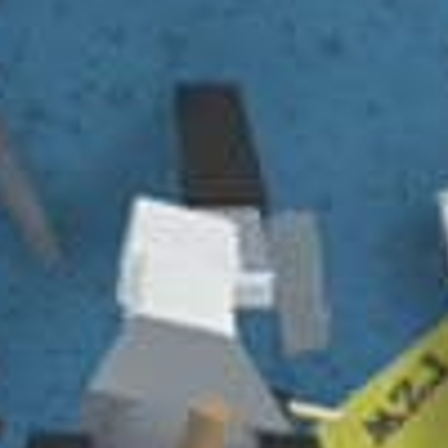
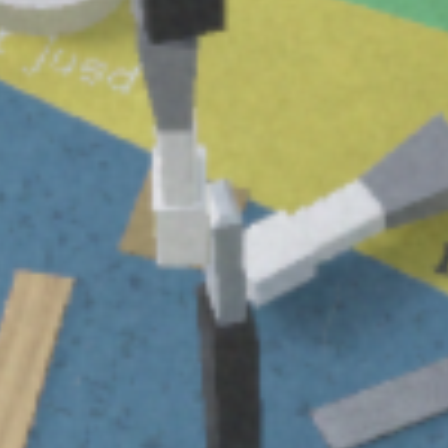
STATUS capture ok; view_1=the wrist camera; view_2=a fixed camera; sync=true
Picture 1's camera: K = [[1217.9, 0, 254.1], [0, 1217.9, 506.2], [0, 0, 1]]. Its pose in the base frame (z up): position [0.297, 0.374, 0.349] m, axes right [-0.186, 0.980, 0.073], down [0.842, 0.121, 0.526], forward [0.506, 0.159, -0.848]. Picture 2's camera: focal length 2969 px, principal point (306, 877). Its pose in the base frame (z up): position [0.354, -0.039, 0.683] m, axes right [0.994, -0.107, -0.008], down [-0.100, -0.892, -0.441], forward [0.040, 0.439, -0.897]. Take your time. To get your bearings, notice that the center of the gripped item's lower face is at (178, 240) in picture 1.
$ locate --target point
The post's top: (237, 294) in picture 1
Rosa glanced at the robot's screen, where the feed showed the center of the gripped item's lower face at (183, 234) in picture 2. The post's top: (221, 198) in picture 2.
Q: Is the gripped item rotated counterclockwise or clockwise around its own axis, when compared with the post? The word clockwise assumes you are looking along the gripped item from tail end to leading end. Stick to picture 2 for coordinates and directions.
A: Clockwise

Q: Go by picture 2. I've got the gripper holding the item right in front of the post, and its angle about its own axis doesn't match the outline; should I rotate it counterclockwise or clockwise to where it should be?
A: Rotate it 14° counterclockwise.

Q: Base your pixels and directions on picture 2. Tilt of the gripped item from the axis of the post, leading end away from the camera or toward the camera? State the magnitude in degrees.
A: Away, 1 degree

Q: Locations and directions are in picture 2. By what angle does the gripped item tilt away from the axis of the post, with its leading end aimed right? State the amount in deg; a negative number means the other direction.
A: 0

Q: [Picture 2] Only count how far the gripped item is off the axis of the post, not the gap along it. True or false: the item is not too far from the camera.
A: True

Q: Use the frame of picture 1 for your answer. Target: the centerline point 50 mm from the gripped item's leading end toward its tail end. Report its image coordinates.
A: (179, 363)

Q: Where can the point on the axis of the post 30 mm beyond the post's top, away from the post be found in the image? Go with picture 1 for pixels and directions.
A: (248, 365)

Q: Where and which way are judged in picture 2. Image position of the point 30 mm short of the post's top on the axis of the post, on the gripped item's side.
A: (216, 110)

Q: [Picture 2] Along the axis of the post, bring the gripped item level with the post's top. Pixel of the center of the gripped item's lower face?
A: (183, 245)

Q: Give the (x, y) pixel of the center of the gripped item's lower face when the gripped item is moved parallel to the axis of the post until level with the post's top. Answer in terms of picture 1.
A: (177, 232)

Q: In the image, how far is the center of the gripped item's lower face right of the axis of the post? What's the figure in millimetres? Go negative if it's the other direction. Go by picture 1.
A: -9.4

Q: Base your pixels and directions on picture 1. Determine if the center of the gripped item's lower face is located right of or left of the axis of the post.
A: Left
